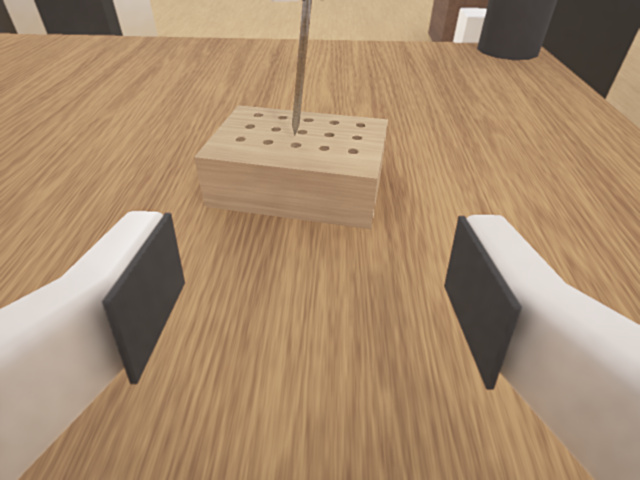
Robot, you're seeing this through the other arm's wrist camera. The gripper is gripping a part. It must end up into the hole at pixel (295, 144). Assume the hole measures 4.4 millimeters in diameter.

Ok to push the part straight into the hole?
No. Tilt the part's top 7 degrees left, pivoting on its bottom. Shift the part 4.5 mm closer to the camera. Then push it straight in.

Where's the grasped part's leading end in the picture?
(294, 135)

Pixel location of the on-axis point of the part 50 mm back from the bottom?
(307, 3)

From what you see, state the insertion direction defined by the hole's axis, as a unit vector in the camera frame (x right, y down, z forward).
[0.00, 0.76, 0.66]

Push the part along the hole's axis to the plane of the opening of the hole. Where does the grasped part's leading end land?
(294, 139)
